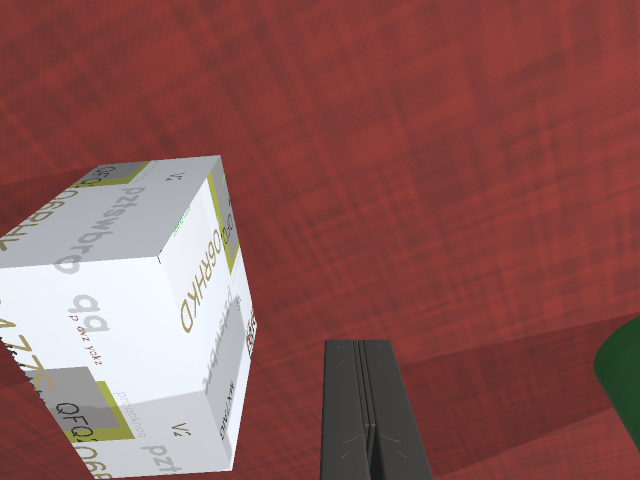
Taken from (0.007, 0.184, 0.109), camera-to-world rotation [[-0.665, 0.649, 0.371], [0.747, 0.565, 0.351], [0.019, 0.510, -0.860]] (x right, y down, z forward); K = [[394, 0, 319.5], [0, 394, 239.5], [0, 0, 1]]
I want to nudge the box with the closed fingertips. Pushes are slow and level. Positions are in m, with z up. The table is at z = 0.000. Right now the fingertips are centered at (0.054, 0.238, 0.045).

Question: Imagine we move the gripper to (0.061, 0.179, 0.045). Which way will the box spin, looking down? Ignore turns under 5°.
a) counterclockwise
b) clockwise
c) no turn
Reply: a

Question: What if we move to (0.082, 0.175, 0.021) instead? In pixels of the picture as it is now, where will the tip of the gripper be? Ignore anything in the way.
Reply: (88, 233)
